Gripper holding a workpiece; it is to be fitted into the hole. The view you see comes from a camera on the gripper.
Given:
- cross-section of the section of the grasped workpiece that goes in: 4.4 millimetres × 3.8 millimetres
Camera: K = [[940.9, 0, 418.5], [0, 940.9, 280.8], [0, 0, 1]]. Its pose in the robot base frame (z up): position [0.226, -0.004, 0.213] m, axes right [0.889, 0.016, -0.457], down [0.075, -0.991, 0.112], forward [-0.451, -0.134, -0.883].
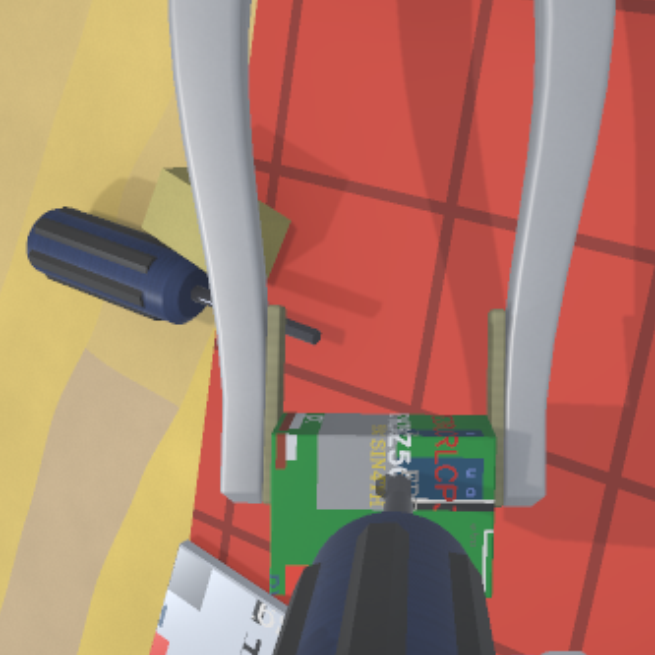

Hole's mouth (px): [387, 487]
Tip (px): [399, 486]
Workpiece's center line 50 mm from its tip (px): [390, 617]
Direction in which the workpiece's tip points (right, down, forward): [0.00, -0.08, 1.00]
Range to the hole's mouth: 16.1 cm
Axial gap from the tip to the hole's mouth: 3 mm
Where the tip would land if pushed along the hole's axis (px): [399, 481]

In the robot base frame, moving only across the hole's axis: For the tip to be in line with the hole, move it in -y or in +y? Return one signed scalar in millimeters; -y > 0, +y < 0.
1

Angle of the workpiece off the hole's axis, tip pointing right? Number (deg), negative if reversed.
1

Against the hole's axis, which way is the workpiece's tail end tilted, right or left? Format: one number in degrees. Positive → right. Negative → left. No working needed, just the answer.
-1

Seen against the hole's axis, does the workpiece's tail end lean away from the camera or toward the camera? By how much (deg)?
0 degrees

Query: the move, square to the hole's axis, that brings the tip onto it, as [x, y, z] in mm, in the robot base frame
[-1.7, -1.0, 1.0]

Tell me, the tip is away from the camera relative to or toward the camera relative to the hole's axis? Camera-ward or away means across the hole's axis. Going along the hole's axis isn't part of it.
Toward

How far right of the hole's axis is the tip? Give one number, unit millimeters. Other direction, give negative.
2

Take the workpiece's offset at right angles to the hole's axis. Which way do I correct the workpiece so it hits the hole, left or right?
left
